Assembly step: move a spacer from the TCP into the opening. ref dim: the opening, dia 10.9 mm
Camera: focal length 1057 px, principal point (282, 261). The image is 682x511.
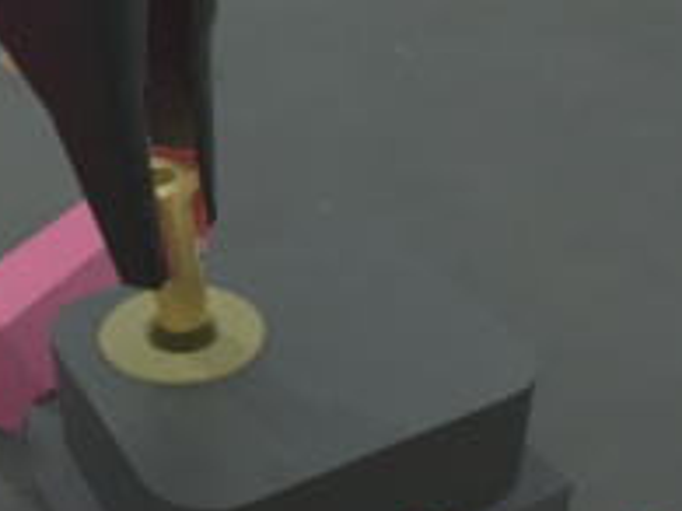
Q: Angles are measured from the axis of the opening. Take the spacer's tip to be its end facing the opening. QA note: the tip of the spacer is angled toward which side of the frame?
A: Right
